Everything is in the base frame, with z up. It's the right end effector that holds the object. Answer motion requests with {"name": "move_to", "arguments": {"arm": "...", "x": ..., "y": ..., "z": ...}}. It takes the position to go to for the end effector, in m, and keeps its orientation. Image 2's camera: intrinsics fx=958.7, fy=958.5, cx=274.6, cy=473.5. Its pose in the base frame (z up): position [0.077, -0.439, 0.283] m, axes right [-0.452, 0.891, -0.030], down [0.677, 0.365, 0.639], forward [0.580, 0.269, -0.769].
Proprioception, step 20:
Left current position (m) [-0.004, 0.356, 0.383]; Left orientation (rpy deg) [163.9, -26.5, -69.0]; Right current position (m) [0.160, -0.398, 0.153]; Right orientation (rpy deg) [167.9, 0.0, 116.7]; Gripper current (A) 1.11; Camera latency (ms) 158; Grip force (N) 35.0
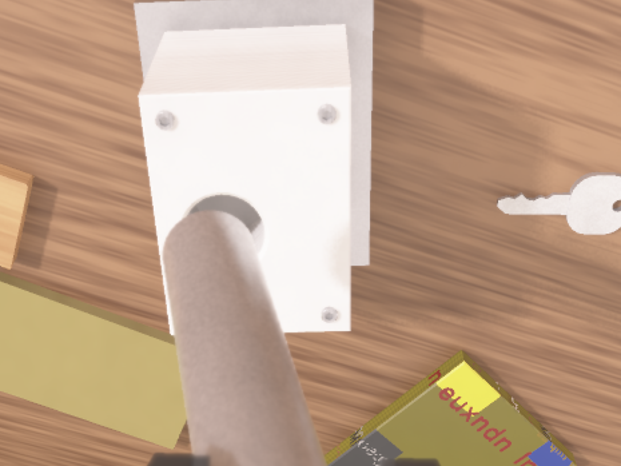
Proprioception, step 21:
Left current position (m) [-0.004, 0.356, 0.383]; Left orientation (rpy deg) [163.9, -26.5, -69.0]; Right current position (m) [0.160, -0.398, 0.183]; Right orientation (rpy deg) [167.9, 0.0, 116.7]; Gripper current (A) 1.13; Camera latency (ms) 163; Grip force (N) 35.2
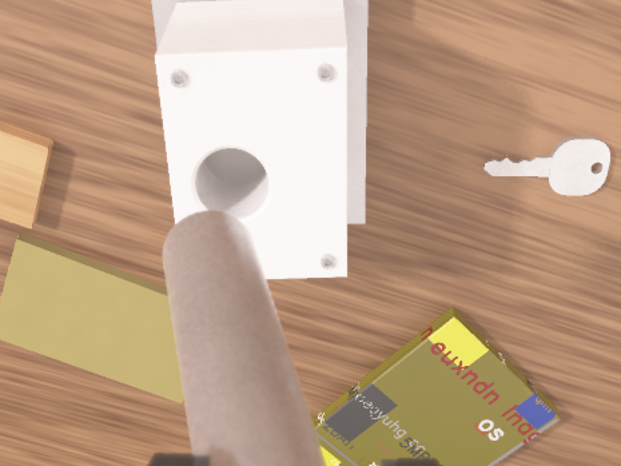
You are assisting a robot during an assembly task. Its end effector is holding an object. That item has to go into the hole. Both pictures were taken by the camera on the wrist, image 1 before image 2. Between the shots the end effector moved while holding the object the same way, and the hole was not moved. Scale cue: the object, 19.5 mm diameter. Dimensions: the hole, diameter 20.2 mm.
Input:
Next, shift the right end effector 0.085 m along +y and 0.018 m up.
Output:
{"name": "move_to", "arguments": {"arm": "right", "x": 0.160, "y": -0.313, "z": 0.201}}
